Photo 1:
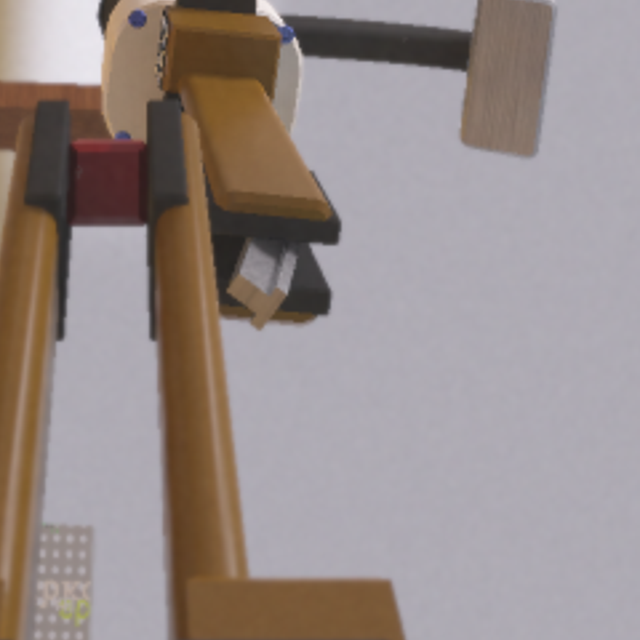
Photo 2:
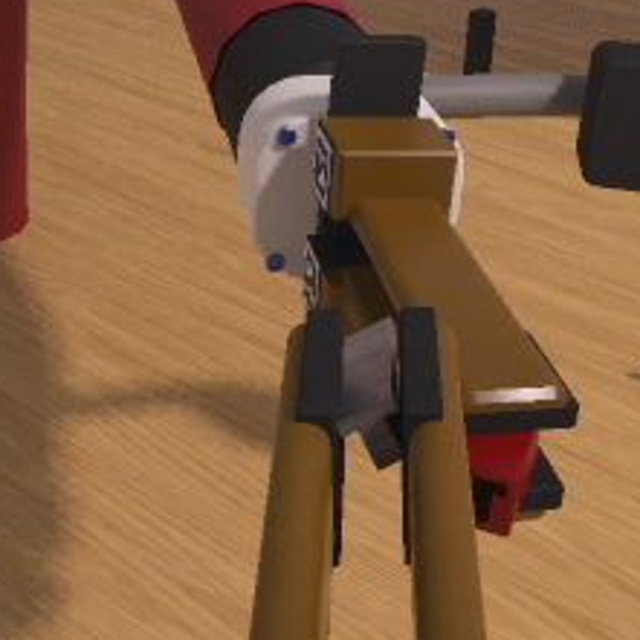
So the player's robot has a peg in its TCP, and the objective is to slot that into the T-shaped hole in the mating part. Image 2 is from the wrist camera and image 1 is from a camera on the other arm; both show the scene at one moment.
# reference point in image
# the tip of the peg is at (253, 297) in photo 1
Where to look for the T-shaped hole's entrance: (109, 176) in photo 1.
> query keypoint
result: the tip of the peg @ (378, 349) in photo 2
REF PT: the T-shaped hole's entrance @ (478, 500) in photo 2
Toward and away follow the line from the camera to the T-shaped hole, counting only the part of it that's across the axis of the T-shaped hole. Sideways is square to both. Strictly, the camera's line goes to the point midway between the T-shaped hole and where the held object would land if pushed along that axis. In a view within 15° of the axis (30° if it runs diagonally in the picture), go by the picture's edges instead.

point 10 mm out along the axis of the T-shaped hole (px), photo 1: (110, 173)
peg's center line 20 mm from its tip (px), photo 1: (268, 249)
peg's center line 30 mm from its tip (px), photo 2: (377, 415)
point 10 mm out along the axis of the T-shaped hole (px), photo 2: (462, 539)
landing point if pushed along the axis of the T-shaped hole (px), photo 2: (382, 344)
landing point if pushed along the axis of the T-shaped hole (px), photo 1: (254, 299)
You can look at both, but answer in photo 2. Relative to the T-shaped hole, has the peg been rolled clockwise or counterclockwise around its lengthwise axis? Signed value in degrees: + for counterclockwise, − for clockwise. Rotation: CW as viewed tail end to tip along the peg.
+35.4
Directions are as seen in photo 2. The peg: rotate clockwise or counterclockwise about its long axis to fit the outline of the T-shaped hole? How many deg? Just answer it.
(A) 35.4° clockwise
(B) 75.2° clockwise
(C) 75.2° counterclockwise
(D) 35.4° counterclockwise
A
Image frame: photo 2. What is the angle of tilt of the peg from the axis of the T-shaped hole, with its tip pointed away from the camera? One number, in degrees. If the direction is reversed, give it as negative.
+19.1
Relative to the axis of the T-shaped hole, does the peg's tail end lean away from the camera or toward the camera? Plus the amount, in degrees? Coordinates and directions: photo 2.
toward, 19.1°
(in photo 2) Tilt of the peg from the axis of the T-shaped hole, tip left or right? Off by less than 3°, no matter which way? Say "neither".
left
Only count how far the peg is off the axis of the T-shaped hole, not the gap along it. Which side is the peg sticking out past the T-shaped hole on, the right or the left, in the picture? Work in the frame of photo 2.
left
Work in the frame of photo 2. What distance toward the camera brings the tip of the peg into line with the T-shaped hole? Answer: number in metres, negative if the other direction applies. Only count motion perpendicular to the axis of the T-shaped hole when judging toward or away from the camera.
-0.017
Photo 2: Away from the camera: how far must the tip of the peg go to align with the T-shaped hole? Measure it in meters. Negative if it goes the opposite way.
+0.017
